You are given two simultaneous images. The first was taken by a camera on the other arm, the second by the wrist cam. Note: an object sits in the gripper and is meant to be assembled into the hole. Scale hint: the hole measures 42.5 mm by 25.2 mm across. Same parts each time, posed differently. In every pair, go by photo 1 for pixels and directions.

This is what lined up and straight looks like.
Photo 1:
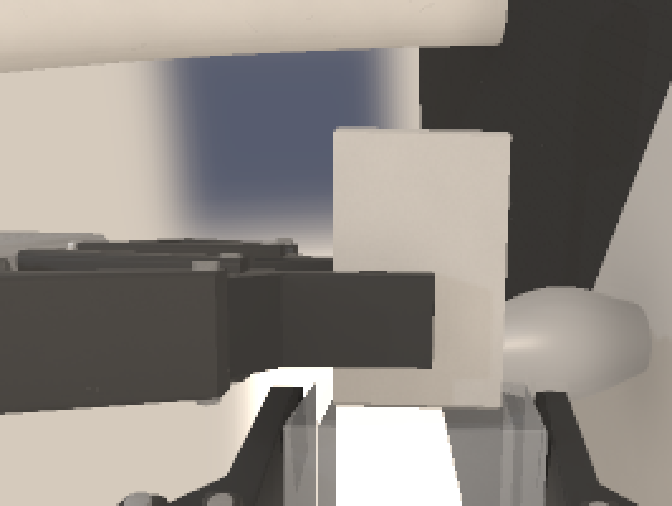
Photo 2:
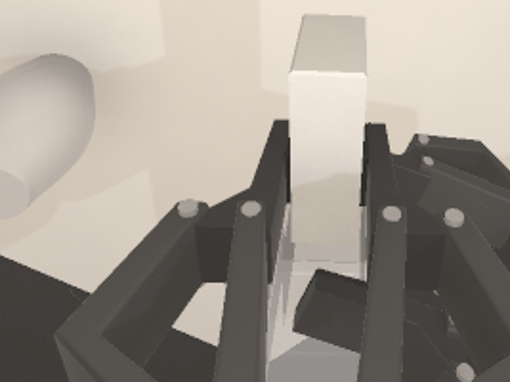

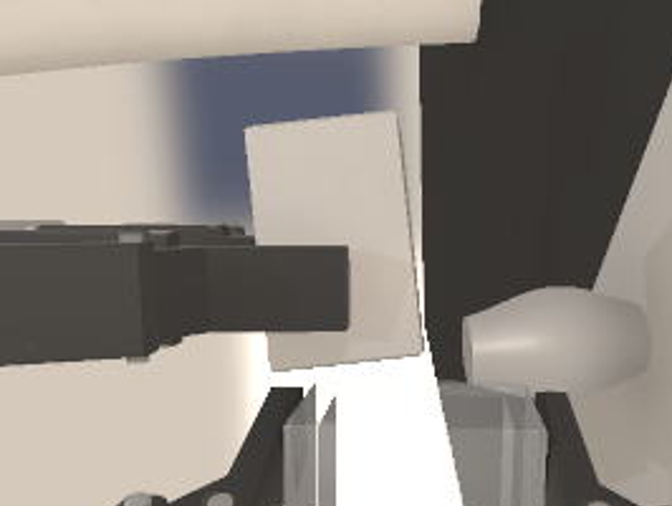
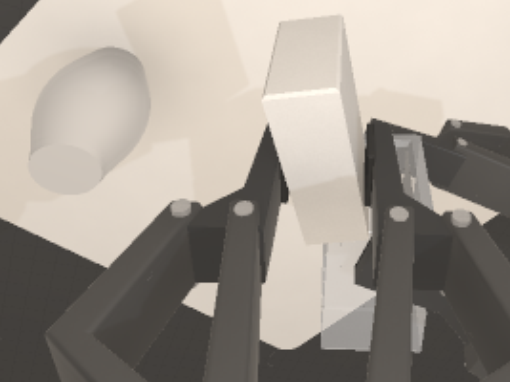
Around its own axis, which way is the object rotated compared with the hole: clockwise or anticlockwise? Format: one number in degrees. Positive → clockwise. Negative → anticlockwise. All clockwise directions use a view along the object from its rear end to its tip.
0
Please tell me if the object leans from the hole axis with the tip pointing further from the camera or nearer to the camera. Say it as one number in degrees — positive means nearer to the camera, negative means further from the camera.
11
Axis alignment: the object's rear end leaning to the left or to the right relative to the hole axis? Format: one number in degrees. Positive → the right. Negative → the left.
-7
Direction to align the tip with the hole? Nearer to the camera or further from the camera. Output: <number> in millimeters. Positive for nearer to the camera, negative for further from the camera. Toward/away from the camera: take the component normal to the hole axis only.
15
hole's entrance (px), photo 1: [418, 401]
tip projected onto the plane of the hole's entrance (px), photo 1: [351, 383]
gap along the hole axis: 5 mm

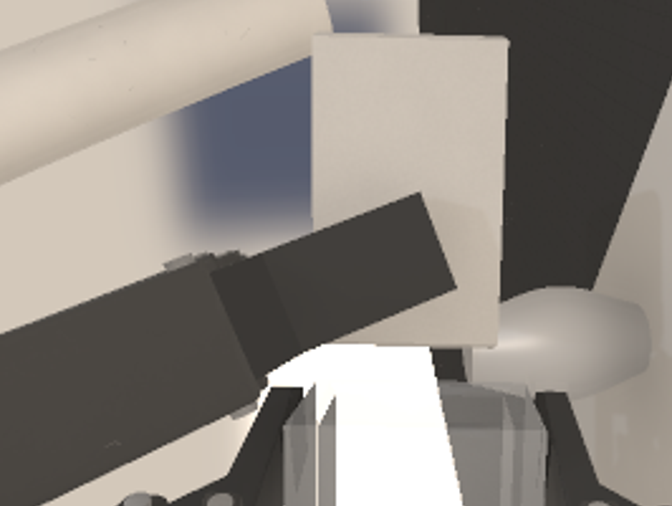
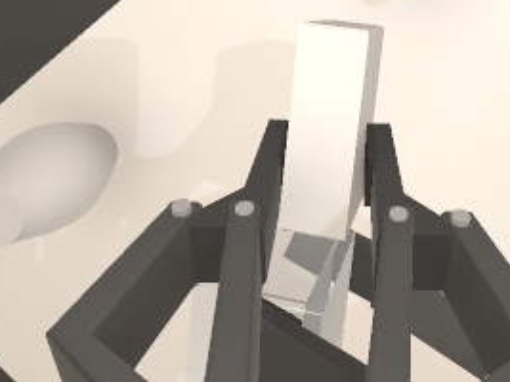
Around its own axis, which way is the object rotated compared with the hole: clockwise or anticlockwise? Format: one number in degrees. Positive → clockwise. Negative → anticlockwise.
0
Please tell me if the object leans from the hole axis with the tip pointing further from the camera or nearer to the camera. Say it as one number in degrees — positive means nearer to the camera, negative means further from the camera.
0
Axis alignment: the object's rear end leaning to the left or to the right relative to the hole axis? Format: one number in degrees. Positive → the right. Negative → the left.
0
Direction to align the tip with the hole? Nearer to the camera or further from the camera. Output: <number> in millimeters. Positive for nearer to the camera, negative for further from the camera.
-12
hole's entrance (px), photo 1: [418, 401]
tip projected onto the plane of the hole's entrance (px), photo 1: [406, 417]
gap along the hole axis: 18 mm

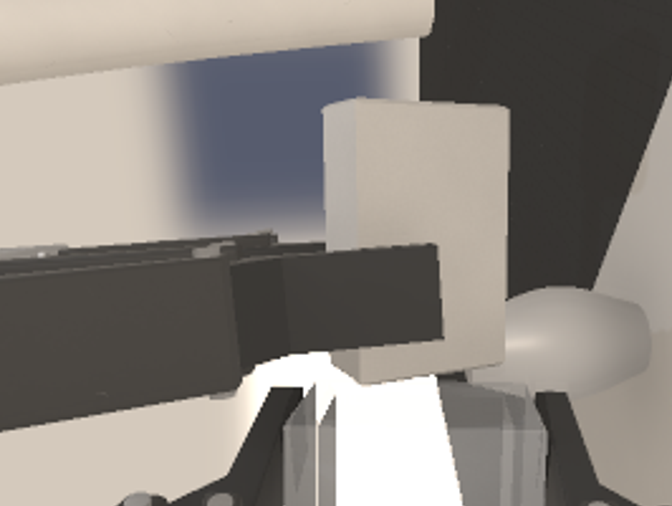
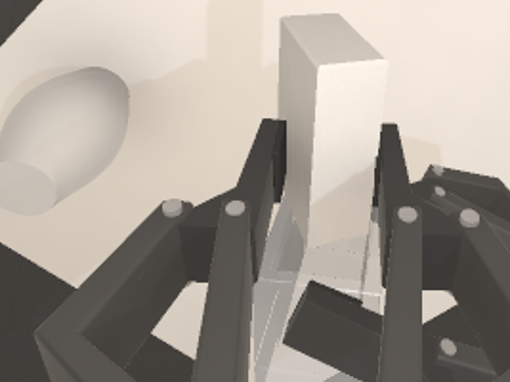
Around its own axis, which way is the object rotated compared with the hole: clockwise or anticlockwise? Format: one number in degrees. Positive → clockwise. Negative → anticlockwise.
-29
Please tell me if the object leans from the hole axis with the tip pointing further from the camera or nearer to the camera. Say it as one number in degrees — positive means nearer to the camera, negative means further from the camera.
-2
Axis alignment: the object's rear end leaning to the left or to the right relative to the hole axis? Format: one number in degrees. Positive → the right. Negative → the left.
-1
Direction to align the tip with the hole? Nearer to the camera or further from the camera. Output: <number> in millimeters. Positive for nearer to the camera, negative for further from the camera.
4
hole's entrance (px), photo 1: [418, 401]
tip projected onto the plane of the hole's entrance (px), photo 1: [416, 396]
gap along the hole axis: 8 mm

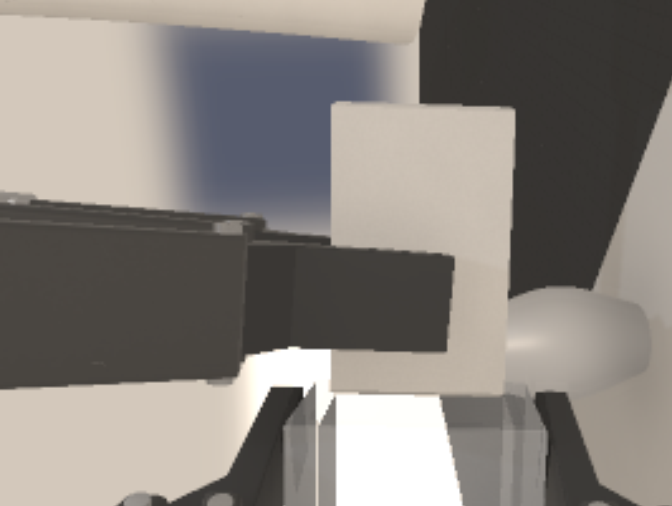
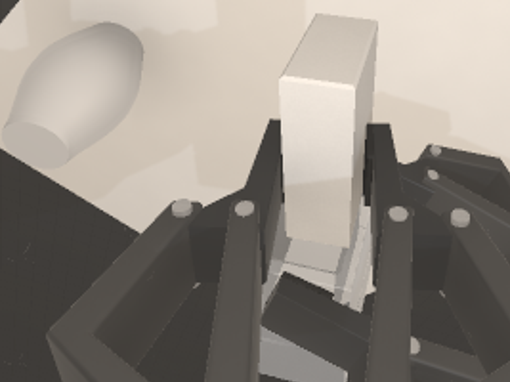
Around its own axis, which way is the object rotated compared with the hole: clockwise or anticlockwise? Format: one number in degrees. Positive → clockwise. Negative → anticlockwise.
-1
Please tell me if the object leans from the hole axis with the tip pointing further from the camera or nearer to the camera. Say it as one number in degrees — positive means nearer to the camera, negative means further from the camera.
1
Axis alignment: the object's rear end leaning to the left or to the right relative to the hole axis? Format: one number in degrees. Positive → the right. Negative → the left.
0
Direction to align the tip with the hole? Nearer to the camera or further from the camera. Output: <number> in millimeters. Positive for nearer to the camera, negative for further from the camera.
-6
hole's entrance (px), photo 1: [418, 401]
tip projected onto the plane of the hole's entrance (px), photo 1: [417, 408]
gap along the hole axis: 6 mm
